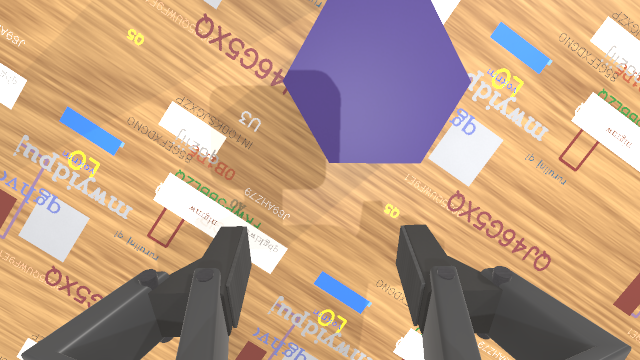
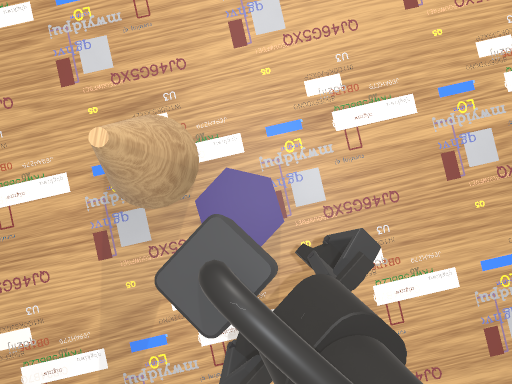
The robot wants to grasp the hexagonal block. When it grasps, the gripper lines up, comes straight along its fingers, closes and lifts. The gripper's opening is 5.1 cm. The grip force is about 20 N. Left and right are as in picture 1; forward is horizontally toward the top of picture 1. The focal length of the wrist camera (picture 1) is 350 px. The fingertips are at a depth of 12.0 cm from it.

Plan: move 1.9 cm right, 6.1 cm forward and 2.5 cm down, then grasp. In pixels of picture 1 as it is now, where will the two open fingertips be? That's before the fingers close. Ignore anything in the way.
(305, 74) and (436, 73)

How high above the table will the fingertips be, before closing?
3.6 cm

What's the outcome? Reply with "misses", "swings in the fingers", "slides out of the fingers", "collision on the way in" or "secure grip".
collision on the way in
